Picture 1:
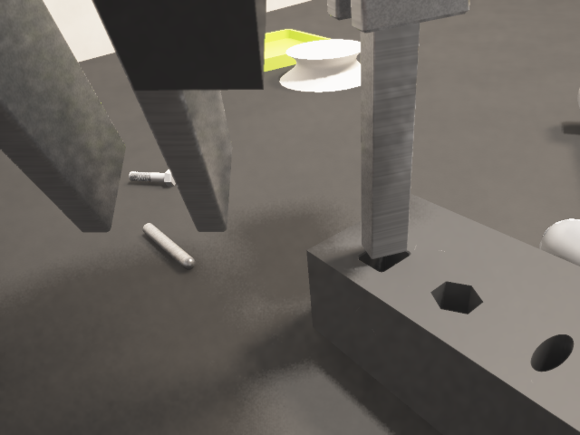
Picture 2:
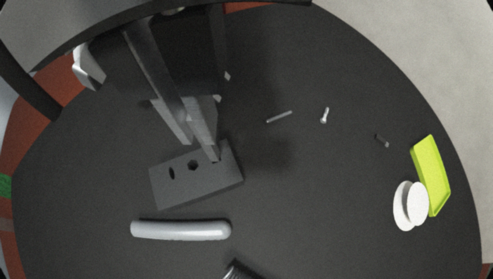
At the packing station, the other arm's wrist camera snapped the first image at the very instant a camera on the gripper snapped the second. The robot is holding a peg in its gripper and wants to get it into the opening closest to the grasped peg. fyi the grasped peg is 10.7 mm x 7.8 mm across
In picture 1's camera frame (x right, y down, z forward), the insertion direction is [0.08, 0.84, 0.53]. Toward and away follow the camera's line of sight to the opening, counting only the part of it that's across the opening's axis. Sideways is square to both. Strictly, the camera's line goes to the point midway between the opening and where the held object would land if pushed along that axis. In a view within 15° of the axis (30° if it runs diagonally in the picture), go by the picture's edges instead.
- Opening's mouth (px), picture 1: (384, 255)
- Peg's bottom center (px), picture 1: (384, 247)
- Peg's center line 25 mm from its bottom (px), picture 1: (386, 167)
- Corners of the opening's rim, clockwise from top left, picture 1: (357, 257), (386, 240), (411, 253), (381, 272)
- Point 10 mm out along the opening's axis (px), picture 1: (384, 225)
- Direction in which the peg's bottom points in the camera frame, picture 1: [0.08, 0.84, 0.53]
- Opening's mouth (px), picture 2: (214, 156)
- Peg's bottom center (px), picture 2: (215, 156)
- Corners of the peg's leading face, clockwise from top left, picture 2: (211, 151), (219, 151), (219, 161), (211, 161)
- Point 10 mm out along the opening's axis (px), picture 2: (213, 153)
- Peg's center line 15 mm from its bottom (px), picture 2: (212, 151)
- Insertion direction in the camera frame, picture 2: [0.00, 0.40, 0.92]
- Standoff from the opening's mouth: 2 mm
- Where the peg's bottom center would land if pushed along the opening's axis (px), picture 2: (215, 157)
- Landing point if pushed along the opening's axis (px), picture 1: (383, 253)
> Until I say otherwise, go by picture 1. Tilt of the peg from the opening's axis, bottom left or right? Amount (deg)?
0°
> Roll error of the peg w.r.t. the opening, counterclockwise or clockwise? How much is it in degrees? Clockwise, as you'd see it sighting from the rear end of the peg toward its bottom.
23° clockwise
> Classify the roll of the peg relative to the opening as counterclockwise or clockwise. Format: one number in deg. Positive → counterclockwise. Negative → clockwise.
-23
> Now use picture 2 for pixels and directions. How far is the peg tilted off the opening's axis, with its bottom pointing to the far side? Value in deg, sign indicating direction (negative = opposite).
0
